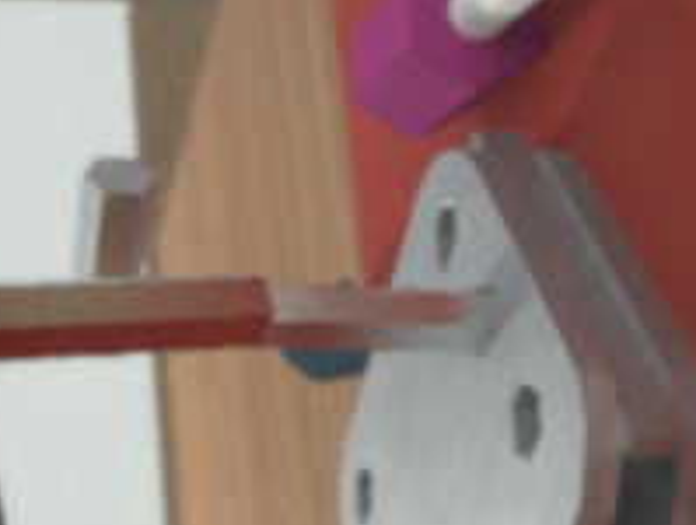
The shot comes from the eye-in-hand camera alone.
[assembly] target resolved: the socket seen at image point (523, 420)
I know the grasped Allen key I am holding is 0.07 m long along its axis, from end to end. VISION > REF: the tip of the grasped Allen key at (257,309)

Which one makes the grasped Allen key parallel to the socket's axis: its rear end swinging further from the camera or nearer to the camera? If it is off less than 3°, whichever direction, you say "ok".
further

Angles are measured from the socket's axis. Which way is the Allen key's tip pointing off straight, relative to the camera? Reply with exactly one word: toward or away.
away

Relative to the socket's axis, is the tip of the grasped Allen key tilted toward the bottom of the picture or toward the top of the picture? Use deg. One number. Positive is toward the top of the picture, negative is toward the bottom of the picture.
4.4

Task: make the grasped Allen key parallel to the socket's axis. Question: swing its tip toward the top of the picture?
no

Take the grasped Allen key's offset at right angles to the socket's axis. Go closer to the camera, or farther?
Farther.

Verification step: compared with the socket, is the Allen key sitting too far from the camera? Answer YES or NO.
NO

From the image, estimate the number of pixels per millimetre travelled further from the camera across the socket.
3.2

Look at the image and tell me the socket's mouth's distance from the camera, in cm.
20.8 cm

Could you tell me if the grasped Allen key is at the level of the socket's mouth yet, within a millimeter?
no

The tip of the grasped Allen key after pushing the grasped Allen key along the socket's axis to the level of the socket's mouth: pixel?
(571,317)
